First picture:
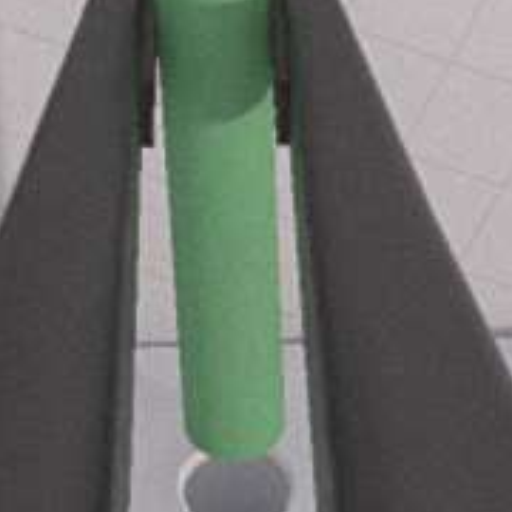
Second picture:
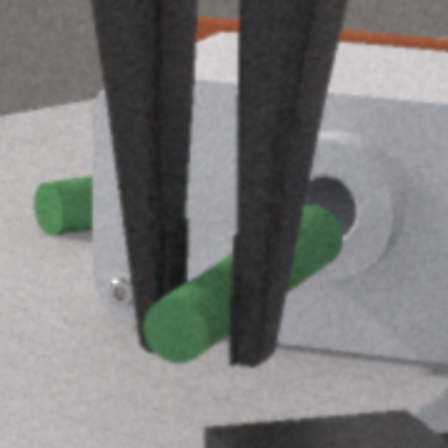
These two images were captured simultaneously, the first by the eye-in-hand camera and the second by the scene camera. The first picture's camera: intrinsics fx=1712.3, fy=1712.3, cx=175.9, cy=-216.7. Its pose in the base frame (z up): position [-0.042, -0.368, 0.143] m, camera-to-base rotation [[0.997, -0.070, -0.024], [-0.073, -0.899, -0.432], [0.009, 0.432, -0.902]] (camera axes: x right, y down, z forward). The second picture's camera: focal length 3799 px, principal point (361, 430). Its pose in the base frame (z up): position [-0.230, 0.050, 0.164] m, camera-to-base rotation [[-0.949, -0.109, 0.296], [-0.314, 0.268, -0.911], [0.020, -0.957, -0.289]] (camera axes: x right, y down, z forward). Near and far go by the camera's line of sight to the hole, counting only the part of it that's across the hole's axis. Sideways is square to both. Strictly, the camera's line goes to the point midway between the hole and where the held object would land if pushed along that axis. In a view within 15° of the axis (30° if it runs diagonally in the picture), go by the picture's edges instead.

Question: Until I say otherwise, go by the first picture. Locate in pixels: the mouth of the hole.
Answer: (236, 485)

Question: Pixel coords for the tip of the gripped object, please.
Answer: (234, 421)

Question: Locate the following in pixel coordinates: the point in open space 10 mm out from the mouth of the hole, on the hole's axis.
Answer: (235, 406)

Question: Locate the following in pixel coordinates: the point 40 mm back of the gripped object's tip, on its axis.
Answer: (215, 70)

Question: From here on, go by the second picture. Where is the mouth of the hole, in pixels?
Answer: (325, 209)

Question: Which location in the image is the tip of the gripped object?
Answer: (314, 236)

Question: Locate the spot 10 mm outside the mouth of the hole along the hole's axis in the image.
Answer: (301, 223)

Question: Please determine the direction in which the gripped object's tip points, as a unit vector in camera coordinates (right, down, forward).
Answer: [0.33, -0.28, 0.90]

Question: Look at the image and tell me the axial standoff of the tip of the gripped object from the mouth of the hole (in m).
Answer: 0.005 m

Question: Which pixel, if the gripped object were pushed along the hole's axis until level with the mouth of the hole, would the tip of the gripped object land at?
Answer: (325, 229)

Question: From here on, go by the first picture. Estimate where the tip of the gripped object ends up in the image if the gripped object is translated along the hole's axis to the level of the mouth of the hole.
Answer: (235, 457)

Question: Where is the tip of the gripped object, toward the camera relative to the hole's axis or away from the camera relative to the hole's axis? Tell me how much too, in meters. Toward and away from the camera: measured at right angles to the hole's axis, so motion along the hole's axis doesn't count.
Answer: away, 0.003 m

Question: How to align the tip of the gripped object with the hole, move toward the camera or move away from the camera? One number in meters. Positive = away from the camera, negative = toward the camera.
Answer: -0.003

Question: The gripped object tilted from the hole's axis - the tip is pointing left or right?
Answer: right

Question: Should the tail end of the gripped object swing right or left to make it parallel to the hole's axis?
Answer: right

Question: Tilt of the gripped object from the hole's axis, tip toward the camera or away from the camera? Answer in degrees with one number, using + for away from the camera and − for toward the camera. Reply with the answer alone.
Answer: -1

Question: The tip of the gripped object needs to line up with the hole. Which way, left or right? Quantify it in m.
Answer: 0.000 m

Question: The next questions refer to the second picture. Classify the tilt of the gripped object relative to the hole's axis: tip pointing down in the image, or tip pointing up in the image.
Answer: up
